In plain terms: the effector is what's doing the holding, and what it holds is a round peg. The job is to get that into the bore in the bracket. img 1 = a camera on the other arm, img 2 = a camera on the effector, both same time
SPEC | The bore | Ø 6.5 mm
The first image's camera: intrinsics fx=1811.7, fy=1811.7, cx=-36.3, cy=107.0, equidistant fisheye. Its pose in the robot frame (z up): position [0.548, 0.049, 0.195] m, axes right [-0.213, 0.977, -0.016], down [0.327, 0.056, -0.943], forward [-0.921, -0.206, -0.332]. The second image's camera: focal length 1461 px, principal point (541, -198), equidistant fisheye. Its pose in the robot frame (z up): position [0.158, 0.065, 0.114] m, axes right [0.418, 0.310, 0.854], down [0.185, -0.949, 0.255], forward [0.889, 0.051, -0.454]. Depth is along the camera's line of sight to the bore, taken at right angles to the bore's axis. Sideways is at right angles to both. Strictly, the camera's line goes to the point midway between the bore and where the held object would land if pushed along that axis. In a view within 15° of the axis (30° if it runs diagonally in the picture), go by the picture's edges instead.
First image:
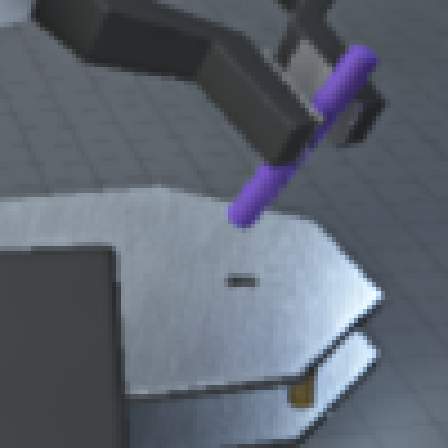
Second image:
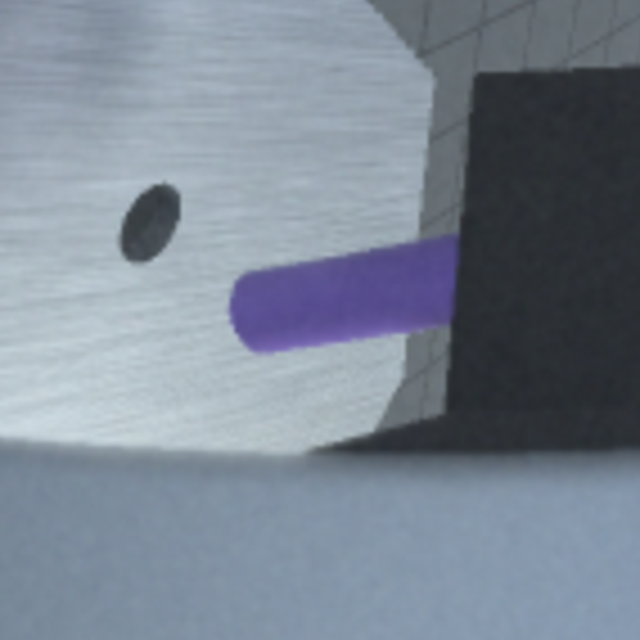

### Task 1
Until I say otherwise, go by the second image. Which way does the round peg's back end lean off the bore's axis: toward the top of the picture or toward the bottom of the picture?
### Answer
up
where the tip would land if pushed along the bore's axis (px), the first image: (234, 277)
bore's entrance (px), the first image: (242, 281)
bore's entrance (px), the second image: (150, 224)
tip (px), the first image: (236, 222)
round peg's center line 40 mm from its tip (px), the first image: (364, 55)
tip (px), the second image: (246, 314)
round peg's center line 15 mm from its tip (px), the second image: (436, 282)

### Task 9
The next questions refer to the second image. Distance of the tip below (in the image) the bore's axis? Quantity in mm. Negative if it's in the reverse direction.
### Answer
2.2

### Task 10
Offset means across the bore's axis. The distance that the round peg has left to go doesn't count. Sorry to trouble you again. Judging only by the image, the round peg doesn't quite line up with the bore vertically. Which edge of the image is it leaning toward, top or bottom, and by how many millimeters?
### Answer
Bottom, 2.2 mm

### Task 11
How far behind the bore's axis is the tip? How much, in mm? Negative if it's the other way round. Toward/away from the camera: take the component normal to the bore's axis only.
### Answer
-1.0

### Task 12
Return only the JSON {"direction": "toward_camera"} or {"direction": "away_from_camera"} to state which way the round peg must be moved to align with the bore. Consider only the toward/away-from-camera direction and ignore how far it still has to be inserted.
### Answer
{"direction": "away_from_camera"}
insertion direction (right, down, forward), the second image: [-0.85, -0.25, 0.45]
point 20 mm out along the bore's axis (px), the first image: (246, 182)
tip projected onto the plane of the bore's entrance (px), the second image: (128, 246)

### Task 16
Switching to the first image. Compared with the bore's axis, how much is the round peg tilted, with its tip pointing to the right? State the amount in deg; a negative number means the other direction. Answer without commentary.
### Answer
-33

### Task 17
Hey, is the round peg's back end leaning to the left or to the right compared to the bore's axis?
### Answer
right

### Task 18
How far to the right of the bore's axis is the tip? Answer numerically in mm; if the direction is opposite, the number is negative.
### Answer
-1.6
